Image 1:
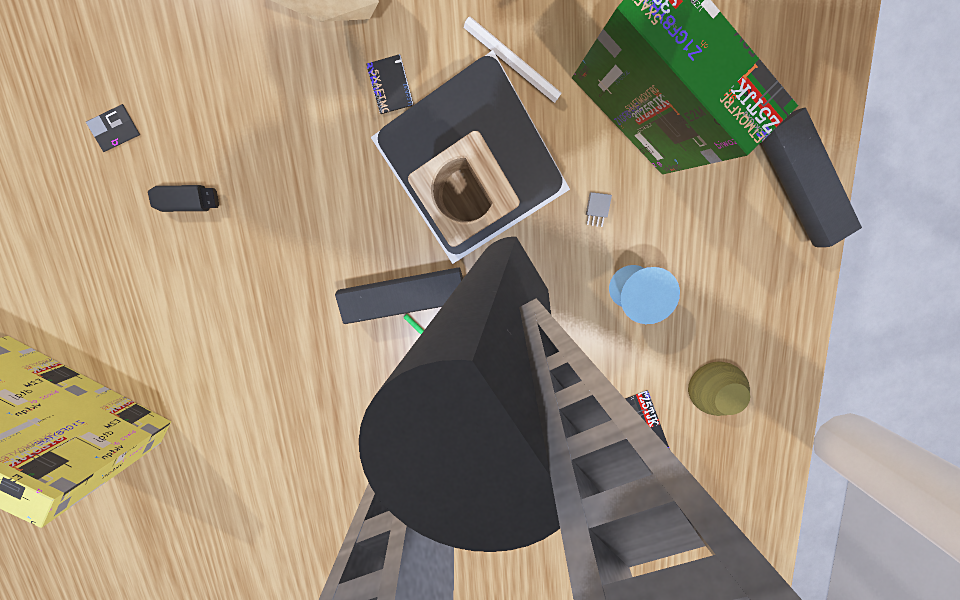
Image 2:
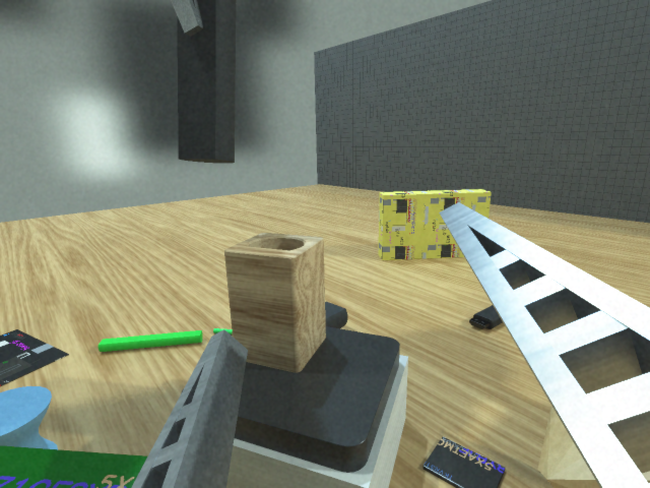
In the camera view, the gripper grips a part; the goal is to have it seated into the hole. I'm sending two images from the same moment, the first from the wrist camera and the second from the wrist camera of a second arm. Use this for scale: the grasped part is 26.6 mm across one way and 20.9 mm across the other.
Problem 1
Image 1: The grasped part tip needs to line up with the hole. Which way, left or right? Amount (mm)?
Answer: 19 mm left
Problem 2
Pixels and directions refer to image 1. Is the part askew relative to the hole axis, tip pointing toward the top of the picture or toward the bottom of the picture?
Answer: Up
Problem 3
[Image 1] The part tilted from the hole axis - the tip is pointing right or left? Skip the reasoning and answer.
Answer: Right
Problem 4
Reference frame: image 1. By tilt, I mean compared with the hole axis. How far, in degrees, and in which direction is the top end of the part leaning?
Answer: 7.8° to the left
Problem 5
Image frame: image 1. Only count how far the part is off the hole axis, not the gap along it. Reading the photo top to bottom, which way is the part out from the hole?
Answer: Toward the bottom
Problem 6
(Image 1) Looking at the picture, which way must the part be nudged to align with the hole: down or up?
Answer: Up
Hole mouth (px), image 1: [464, 190]
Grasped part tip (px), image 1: [513, 274]
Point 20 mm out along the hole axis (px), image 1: [461, 187]
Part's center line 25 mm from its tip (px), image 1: [508, 295]
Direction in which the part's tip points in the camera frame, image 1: [0.15, -0.30, 0.94]
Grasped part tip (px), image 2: [206, 160]
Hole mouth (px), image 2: [276, 243]
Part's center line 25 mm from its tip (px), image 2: [206, 108]
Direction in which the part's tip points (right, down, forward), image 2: [-0.04, 0.99, 0.13]
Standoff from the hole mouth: 40 mm
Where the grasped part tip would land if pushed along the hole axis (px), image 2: [214, 237]
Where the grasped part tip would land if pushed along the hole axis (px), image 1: [506, 260]
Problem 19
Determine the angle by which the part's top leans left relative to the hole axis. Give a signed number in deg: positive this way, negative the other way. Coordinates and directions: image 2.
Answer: -5.3
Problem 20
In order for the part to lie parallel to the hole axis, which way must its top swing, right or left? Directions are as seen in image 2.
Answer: Left
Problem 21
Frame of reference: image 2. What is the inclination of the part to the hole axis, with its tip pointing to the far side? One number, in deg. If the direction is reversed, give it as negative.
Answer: -7.4
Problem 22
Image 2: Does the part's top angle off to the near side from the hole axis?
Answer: No
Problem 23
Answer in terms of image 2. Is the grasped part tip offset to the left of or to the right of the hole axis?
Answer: Left
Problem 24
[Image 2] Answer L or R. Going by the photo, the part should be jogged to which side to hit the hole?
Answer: R
